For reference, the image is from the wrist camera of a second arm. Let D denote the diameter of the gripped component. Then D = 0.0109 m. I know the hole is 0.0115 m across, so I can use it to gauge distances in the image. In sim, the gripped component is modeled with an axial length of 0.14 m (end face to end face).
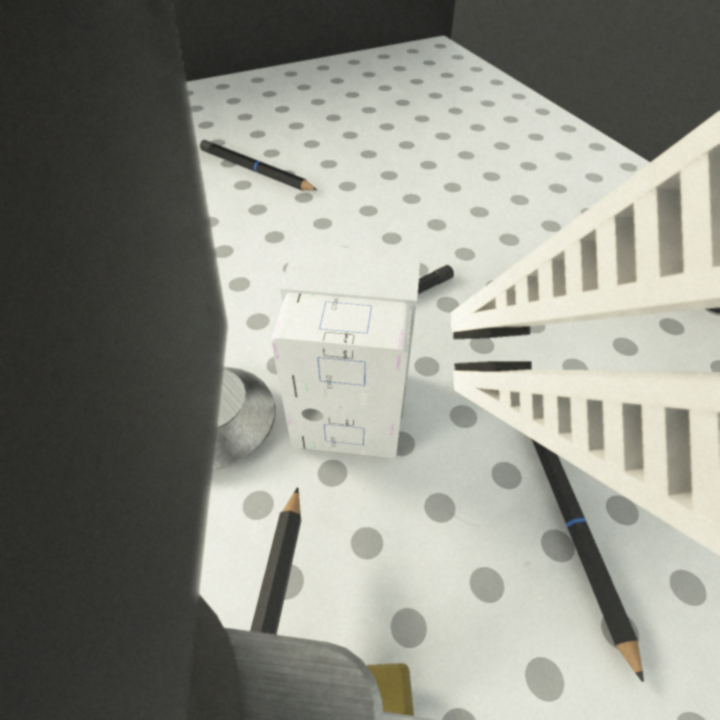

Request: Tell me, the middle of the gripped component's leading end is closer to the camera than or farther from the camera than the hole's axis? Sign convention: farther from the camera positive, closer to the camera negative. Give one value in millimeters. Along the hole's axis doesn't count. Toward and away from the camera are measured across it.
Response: 2.9
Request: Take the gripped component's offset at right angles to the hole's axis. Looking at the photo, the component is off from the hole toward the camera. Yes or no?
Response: No
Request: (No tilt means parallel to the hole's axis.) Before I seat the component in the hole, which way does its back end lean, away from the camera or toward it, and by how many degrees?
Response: Toward the camera, by 4 degrees.
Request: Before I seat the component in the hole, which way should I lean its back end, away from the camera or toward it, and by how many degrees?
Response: Away from the camera, by 4 degrees.
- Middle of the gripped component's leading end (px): (297, 487)
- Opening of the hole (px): (312, 415)
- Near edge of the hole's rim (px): (313, 409)
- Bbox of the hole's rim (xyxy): [301, 408, 323, 421]
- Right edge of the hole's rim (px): (323, 417)
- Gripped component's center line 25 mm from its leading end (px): (285, 539)
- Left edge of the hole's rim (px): (301, 412)
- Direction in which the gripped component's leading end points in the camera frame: [0.12, -0.71, 0.69]
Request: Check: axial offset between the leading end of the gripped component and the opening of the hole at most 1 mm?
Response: No
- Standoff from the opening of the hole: 38.6 mm
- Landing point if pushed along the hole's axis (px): (312, 418)
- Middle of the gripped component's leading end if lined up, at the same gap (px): (297, 484)
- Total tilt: 4°
